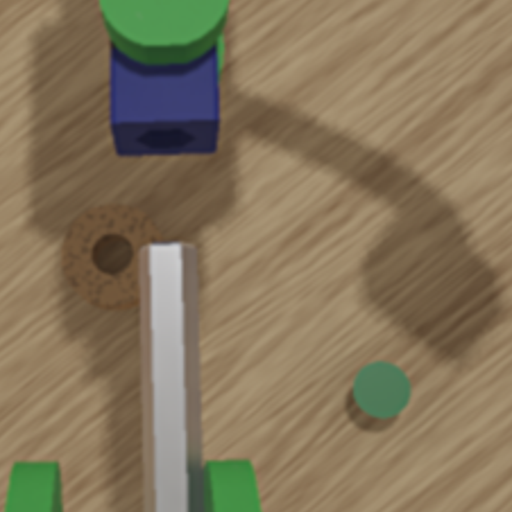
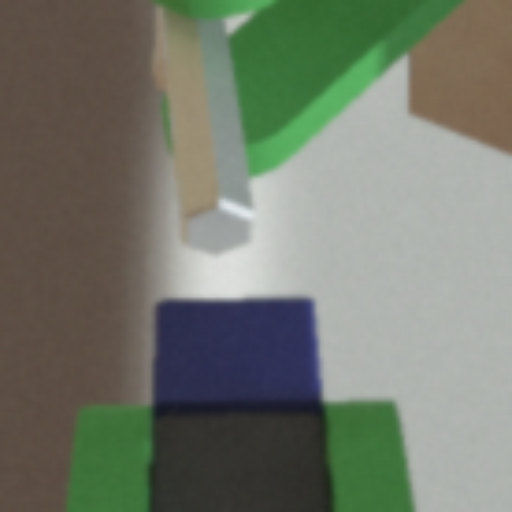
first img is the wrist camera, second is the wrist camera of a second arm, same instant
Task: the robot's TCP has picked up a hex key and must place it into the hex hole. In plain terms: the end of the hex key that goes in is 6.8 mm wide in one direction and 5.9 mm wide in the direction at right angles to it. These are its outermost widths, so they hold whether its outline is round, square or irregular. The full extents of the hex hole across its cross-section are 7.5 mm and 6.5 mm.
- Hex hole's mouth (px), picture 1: (165, 139)
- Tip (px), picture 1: (167, 245)
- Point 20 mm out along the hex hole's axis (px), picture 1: (169, 302)
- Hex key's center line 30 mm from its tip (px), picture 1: (174, 507)
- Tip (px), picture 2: (218, 232)
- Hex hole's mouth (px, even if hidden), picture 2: (236, 354)
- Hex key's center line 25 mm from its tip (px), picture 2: (195, 49)
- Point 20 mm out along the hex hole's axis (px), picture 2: (231, 173)
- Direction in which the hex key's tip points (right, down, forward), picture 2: [0.08, 0.63, -0.77]
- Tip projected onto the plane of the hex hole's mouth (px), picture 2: (219, 354)
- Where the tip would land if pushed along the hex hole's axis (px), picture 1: (165, 142)

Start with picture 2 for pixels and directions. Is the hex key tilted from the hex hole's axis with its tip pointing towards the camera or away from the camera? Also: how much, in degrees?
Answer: Away, 0.1°

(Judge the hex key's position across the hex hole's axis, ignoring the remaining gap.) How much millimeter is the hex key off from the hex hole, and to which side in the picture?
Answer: 1.2 mm to the left

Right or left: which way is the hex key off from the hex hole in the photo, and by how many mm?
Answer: Left, 1.2 mm

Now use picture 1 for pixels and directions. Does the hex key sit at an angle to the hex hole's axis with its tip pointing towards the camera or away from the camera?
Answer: Towards

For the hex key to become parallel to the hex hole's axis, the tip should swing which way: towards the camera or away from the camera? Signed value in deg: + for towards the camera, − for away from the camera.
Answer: -4.4
